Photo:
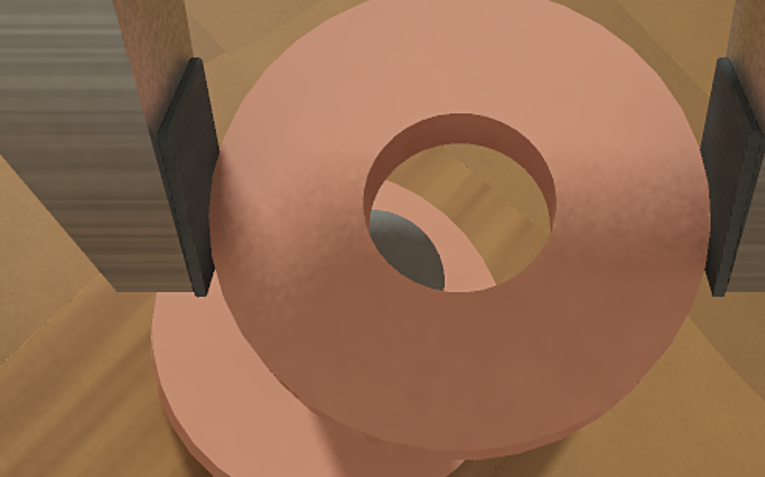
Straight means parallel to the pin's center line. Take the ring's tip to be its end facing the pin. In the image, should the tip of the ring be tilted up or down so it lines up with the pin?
down

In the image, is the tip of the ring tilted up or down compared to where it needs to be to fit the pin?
up

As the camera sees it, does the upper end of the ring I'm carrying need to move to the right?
Yes

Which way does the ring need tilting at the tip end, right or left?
Left

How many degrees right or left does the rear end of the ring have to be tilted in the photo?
18° right.

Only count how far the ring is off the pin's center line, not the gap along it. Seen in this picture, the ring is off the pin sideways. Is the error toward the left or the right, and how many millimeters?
Toward the right, 6 mm

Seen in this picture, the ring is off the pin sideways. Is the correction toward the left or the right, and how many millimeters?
Toward the left, 6 mm
